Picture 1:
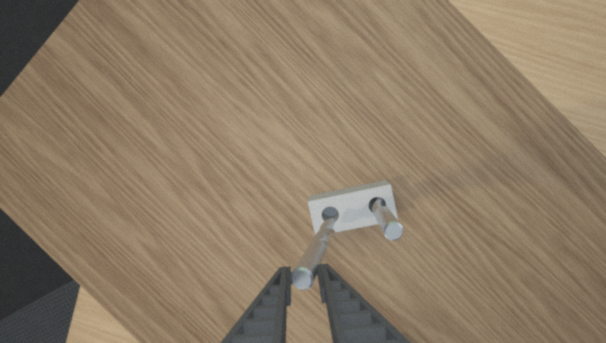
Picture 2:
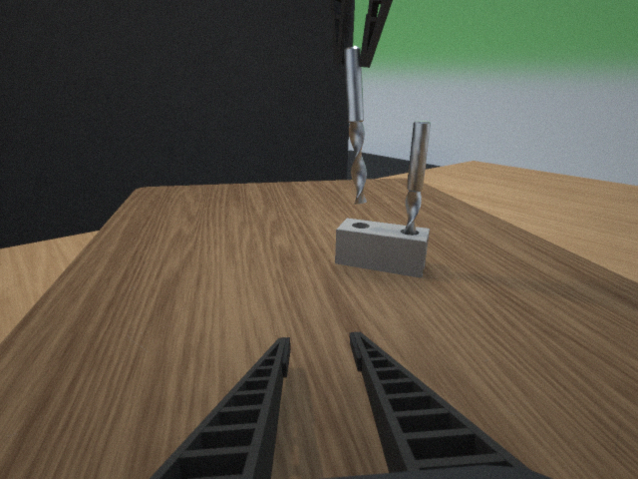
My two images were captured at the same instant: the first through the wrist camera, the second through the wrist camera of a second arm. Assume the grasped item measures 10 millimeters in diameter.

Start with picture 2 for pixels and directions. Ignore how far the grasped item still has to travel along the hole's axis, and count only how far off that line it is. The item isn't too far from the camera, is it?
No, it isn't.
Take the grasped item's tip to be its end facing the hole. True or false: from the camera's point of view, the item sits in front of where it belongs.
True
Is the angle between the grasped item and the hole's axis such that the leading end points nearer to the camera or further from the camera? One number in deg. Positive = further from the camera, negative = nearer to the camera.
-3
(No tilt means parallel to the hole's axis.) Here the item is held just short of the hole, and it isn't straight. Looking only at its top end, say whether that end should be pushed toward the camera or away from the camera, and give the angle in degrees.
Toward the camera, 3°
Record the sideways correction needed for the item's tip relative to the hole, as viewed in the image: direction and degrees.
Left, 6°
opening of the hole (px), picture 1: (330, 214)
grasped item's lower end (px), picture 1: (330, 224)
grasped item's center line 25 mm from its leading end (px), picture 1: (324, 235)
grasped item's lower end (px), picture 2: (360, 202)
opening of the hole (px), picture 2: (360, 225)
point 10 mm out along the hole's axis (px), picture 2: (361, 211)
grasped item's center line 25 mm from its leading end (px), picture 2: (358, 164)
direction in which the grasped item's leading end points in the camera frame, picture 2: [0.09, 0.95, 0.31]
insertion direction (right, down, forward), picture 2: [-0.02, 0.93, 0.37]
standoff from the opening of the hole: 17 mm
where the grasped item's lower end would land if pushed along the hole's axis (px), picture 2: (359, 226)
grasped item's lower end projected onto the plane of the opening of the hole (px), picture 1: (330, 219)
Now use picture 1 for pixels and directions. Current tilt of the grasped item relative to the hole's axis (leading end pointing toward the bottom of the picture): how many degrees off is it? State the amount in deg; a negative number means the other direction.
0
